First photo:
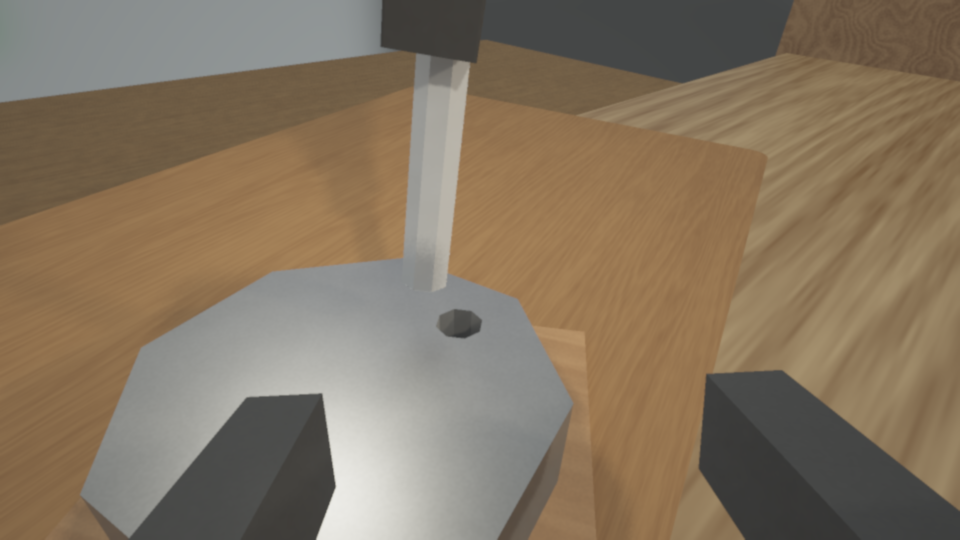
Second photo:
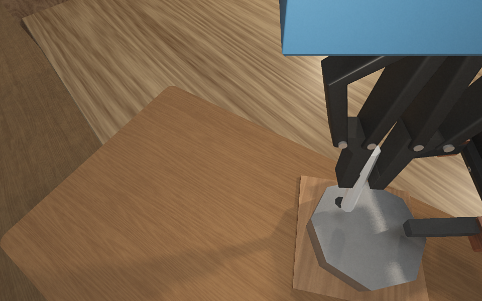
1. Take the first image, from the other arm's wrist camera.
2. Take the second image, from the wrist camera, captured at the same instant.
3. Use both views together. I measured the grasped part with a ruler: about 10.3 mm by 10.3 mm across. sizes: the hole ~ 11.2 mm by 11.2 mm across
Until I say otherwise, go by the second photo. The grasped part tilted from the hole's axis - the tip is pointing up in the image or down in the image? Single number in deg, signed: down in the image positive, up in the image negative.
5
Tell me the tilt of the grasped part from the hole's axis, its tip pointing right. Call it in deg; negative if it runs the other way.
7
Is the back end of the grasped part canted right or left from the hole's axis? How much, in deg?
Left, 7°
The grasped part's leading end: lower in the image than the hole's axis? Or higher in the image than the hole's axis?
Lower
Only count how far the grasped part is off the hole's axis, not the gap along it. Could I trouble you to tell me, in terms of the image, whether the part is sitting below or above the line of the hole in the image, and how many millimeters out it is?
Below, 8.5 mm
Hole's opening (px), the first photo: (459, 323)
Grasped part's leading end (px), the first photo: (424, 282)
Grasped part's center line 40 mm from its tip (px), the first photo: (439, 110)
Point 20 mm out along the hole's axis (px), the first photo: (460, 256)
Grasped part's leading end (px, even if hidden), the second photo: (347, 206)
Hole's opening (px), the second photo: (341, 202)
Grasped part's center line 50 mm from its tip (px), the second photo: (358, 178)
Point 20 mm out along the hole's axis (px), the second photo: (347, 194)
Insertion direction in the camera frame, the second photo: [0.05, 0.53, 0.85]
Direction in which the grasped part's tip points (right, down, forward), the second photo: [0.18, 0.60, 0.78]
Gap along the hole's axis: 12.5 mm
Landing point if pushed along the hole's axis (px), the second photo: (342, 211)
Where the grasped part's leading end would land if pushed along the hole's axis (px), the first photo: (425, 322)
